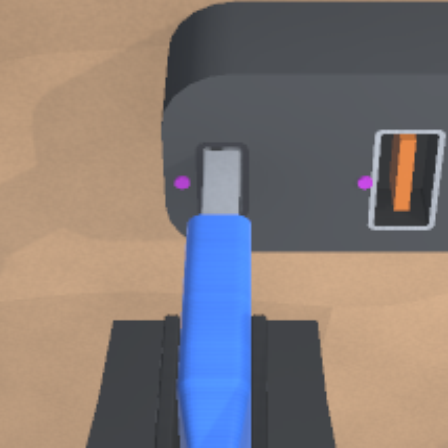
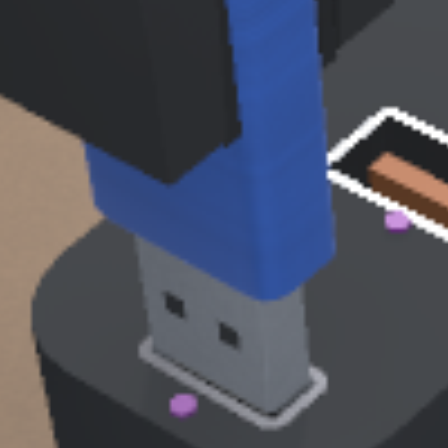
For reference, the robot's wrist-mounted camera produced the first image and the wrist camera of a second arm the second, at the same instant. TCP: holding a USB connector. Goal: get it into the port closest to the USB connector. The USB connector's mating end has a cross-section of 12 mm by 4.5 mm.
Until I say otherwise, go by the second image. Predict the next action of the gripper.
It's lined up and straight, so guide it straight in.
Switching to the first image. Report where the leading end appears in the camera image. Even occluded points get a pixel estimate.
(222,181)
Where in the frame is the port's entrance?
(222,181)
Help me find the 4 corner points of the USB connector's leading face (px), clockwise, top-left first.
(204,149), (239,149), (239,213), (206,213)
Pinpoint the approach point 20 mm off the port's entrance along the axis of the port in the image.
(218,320)
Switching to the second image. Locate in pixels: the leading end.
(231,364)
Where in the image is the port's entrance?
(232,366)
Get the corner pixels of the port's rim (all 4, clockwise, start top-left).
(147,350), (193,311), (318,382), (272,422)
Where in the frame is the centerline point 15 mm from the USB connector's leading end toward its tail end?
(209,194)
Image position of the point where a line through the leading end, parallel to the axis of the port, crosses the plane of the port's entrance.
(231,366)
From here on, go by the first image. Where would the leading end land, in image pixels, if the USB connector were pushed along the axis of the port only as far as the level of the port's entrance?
(222,180)
